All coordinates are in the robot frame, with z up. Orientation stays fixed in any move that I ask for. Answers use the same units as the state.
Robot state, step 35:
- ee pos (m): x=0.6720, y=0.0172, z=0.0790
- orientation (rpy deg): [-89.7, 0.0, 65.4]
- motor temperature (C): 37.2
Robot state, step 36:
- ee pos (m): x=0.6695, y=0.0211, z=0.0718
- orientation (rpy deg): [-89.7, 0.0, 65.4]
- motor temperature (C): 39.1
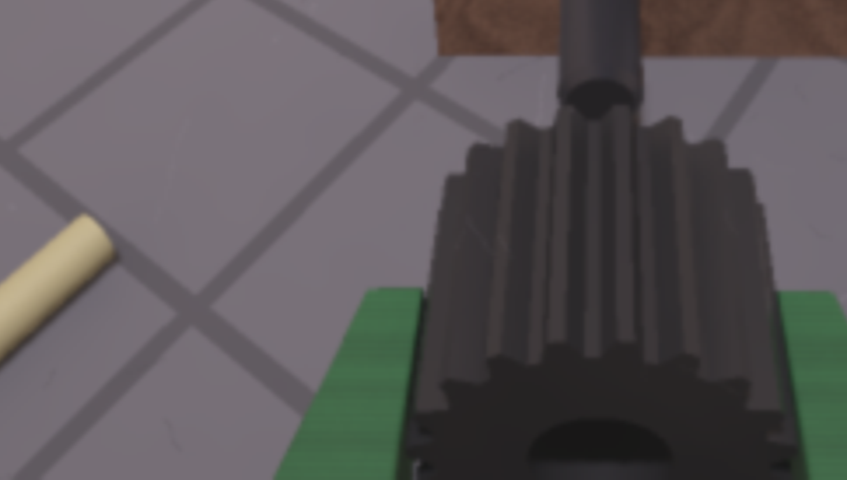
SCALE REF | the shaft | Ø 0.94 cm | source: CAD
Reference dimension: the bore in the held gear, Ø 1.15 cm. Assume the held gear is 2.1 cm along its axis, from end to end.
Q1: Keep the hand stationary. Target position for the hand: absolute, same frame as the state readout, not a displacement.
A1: x=0.6695, y=0.0211, z=0.0718
